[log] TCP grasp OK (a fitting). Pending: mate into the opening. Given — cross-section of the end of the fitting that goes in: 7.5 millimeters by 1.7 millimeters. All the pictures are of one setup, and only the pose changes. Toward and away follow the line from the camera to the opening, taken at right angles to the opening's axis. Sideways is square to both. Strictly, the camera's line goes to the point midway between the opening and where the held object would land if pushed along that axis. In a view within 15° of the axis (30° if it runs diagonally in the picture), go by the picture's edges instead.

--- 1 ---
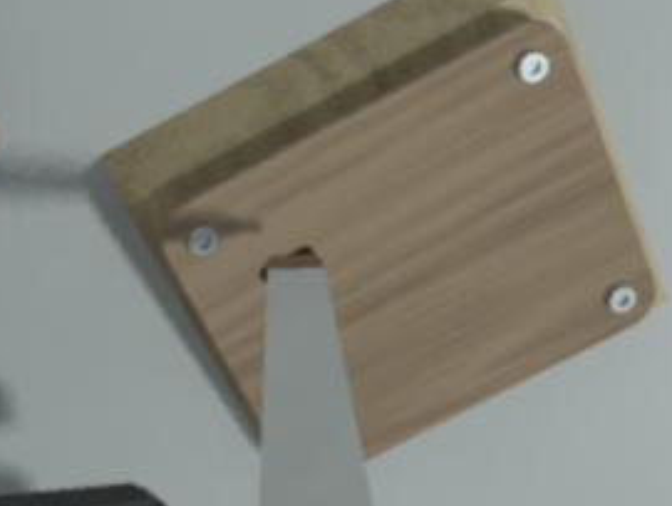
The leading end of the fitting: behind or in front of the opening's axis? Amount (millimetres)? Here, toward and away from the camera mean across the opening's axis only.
4 mm in front

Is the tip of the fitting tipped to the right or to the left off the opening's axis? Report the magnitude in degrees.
9° right

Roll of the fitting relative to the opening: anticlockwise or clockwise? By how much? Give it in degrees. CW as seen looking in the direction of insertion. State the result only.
25° clockwise
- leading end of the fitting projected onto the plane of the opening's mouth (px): [282, 234]
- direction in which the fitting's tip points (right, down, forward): [-0.03, -0.61, 0.79]

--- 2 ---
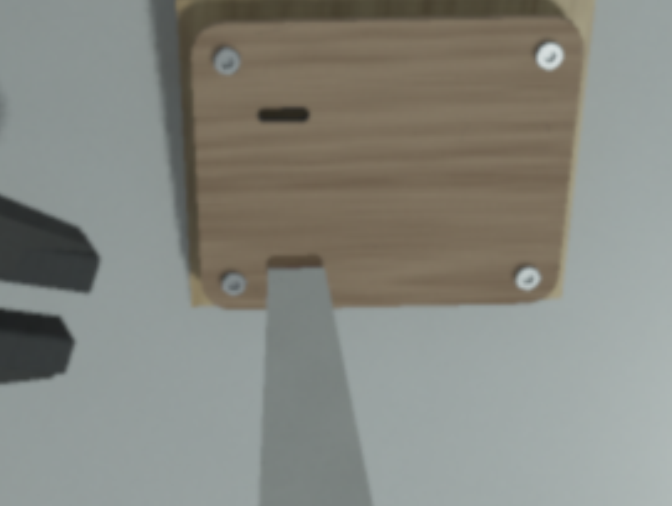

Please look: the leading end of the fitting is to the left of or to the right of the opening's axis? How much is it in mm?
0 mm

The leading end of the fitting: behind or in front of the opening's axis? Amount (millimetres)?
0 mm

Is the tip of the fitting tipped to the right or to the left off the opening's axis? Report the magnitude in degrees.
0°

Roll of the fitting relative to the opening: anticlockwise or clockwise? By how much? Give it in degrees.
0°
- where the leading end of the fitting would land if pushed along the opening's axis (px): [283, 115]
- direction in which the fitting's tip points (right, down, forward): [-0.03, -0.61, 0.79]

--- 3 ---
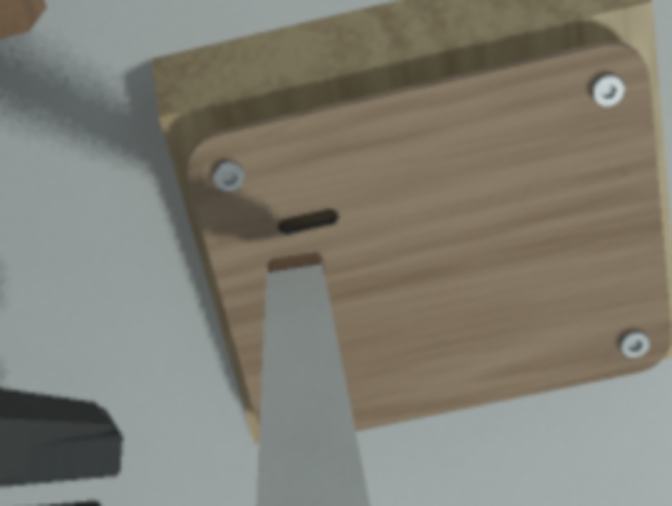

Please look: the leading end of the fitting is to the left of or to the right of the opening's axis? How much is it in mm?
2 mm left

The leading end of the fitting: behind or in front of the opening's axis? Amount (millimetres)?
3 mm behind

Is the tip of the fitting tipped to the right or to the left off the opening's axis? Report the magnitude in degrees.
0°

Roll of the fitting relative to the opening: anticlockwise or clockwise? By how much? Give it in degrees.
4° clockwise
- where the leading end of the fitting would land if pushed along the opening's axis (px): [293, 242]
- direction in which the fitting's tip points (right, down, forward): [-0.03, -0.61, 0.79]

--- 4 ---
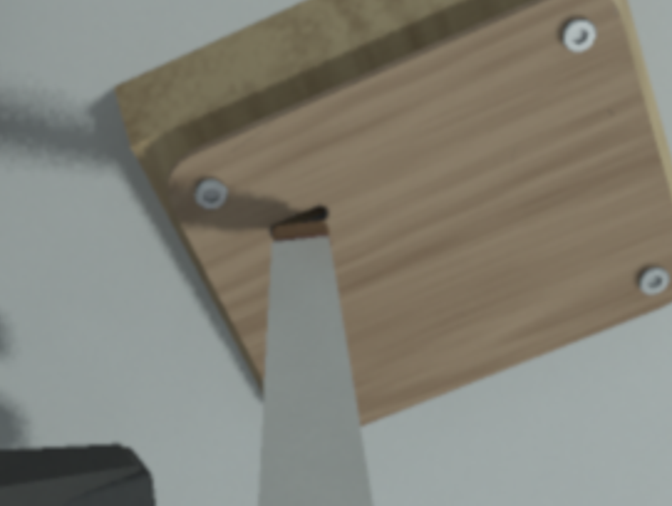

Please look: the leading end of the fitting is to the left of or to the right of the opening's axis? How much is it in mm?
0 mm

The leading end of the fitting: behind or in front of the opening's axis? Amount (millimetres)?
0 mm

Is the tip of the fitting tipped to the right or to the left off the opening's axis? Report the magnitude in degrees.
4° right

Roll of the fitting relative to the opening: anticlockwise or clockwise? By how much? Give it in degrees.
16° clockwise
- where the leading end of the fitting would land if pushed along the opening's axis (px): [299, 222]
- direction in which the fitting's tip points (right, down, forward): [-0.02, -0.66, 0.75]

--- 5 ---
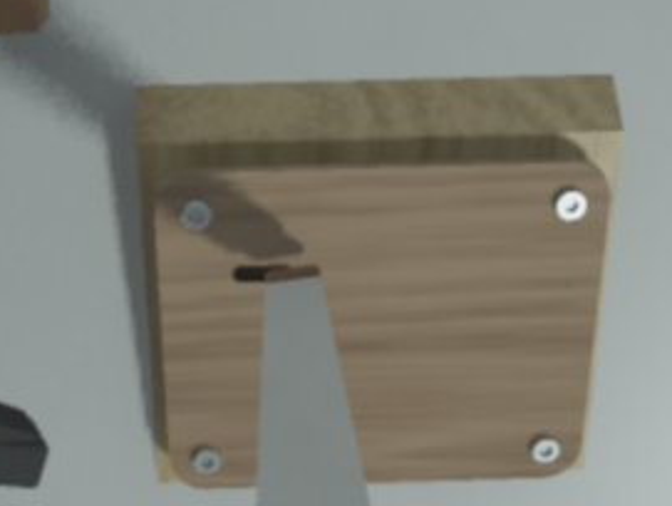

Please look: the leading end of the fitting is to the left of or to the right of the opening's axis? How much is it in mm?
4 mm right

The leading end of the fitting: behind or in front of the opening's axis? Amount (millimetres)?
1 mm in front

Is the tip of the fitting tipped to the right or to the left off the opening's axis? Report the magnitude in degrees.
1° right

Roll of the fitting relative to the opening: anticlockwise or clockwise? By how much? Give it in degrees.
7° anticlockwise
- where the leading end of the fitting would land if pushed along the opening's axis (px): [291, 261]
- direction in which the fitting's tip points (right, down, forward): [-0.04, -0.58, 0.81]

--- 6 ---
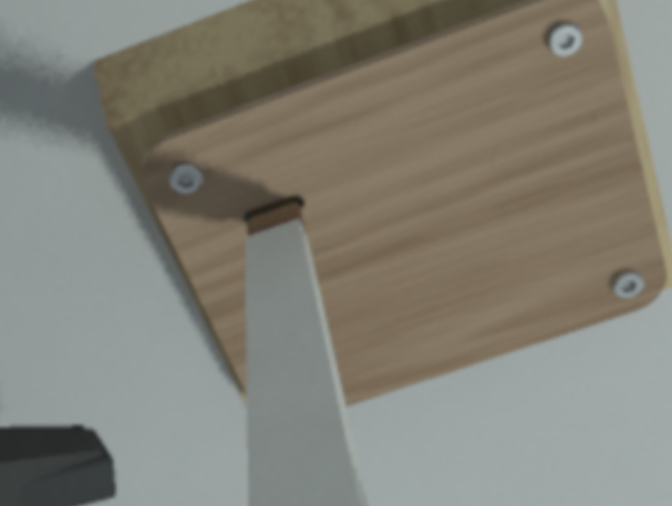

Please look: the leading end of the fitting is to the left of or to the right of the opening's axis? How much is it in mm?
0 mm

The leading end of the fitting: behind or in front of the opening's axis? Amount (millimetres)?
0 mm

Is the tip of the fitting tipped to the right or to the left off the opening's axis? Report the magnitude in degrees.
0°

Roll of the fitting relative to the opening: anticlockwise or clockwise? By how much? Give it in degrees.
0°
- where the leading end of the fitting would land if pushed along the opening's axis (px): [273, 210]
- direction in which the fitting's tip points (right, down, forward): [-0.07, -0.68, 0.73]

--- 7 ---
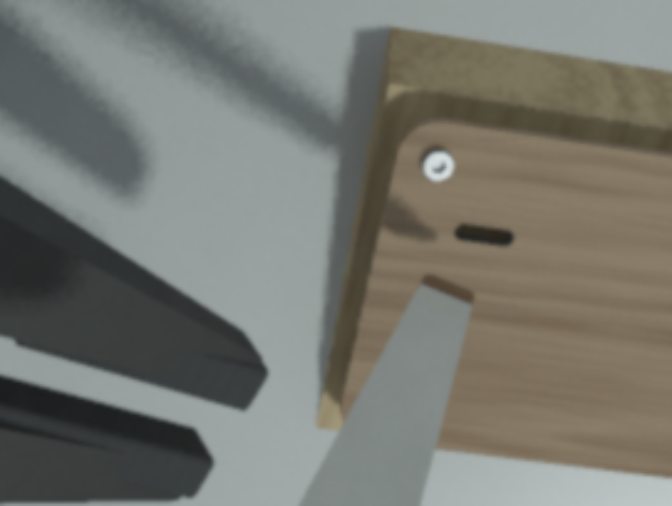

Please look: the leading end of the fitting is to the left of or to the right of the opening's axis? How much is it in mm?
6 mm left

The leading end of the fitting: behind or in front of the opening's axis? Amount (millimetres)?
2 mm behind

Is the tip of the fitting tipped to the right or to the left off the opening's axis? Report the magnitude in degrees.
16° right

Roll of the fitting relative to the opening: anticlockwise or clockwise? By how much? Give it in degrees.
8° clockwise
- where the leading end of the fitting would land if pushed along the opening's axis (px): [441, 260]
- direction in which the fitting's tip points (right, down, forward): [0.25, -0.55, 0.79]

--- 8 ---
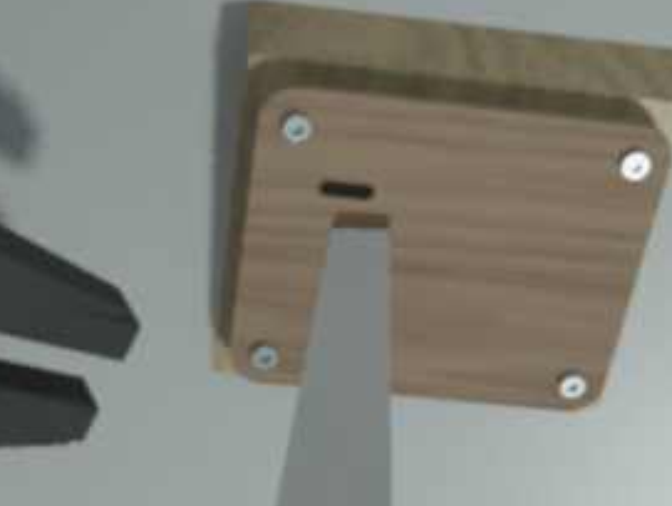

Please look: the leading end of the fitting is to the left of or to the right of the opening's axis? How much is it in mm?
2 mm right

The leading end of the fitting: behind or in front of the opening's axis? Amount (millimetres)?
9 mm in front

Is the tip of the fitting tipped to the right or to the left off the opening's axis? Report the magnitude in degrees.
7° right

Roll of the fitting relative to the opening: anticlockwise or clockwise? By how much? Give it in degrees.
8° anticlockwise
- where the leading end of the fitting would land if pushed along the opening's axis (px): [350, 132]
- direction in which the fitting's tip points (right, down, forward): [0.09, -0.68, 0.73]
